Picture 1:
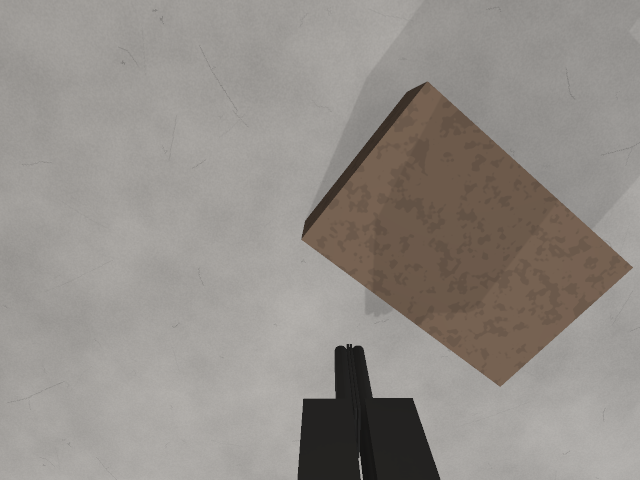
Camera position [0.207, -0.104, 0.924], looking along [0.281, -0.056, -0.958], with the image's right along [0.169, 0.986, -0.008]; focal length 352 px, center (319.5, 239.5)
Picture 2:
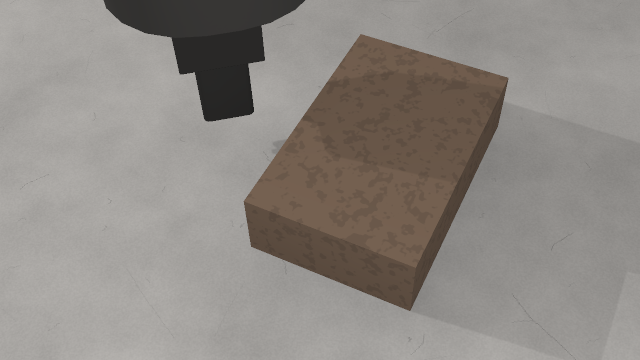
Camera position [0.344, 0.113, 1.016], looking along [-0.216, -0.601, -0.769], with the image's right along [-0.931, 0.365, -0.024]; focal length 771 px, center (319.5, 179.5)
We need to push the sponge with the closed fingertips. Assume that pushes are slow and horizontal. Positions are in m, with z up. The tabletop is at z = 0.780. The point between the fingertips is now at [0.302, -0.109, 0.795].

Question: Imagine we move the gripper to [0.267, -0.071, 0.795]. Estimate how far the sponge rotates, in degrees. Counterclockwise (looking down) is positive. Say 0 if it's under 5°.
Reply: 0
